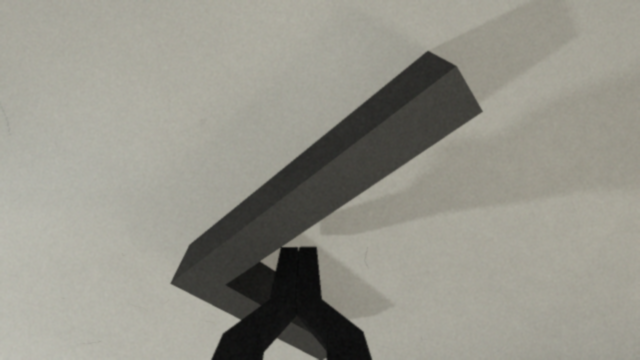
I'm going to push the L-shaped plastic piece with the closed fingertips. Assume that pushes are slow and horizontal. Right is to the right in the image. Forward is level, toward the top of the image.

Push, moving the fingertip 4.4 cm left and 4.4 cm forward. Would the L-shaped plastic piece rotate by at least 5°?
No

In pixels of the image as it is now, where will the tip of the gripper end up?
[196, 190]

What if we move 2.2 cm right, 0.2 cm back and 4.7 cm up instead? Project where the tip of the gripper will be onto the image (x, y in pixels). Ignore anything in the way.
[347, 350]

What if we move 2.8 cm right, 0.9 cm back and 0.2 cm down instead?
[349, 263]
